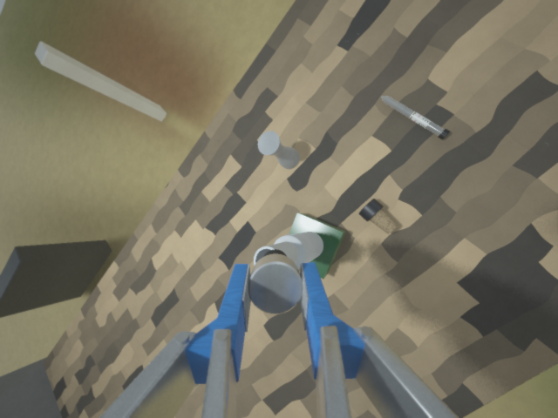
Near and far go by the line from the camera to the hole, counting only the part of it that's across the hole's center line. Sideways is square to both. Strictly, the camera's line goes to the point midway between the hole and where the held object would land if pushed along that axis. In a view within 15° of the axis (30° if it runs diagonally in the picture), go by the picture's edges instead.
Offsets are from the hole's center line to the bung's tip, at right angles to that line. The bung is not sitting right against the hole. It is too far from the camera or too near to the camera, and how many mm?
Too near to the camera, by 16.3 mm.
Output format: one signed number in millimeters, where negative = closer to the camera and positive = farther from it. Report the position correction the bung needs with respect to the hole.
16.3
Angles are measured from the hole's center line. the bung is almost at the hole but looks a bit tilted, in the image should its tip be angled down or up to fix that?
its tip should be angled down.
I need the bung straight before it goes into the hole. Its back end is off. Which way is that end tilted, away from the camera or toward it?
Toward the camera.
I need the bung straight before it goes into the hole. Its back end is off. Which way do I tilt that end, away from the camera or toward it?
Away from the camera.
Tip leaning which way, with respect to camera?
Away from the camera.
